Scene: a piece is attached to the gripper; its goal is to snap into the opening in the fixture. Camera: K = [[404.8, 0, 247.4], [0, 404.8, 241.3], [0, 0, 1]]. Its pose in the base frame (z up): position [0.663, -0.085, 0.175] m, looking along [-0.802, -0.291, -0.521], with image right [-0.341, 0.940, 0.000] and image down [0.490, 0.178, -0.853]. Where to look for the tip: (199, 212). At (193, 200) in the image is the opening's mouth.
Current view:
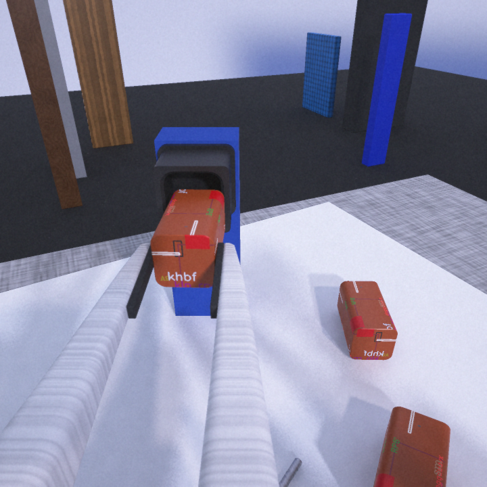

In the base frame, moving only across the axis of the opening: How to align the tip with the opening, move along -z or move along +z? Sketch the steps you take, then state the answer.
Move right ≈ -4.2 mm, along [-0.33, 0.90, -0.27]
Move farther from the camera ≈ -3.8 mm, along [0.09, -0.26, -0.96]
z: -4.2 × -0.27 + -3.8 × -0.96 = 4.8 mm
=> +z
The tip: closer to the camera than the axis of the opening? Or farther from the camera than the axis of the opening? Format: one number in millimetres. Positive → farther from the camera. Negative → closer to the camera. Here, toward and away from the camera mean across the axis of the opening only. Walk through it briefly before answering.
Tip at (199, 212), opening at (193, 200)
Gap along the axis ≈ 2.7 mm
Pushed straight in, it lands at (200, 210)
Its miss has a component of 7.2 px farther from the camera
Scale that way ≈ 1.9 px/mm
Offset = 7.2 / 1.9 = 3.8 mm
=> 3.8
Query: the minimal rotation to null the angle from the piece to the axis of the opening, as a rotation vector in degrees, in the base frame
[0, 1, 2]
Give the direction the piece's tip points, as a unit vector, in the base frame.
[-0.95, -0.31, -0.02]
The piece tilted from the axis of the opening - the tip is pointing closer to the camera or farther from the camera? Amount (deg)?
farther, 1°
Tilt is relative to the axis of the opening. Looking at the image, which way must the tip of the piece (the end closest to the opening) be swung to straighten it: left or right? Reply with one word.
left
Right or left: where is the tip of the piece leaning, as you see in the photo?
right
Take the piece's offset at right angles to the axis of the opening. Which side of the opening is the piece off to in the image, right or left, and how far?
Right, 4.2 mm
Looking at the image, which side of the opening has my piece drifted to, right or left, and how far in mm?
Right, 4.2 mm
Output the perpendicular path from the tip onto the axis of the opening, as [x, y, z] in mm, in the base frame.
[1.0, -2.8, 4.8]
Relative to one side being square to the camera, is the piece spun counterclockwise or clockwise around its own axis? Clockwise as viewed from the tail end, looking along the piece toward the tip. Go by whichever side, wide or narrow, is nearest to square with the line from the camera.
counterclockwise
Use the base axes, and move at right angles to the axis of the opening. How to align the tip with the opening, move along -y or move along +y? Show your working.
Move right ≈ -4.2 mm, along [-0.33, 0.90, -0.27]
Move farther from the camera ≈ -3.8 mm, along [0.09, -0.26, -0.96]
y: -4.2 × 0.9 + -3.8 × -0.26 = -2.8 mm
=> -y
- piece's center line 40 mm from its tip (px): (184, 258)
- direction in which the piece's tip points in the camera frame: [0.04, -0.50, 0.87]
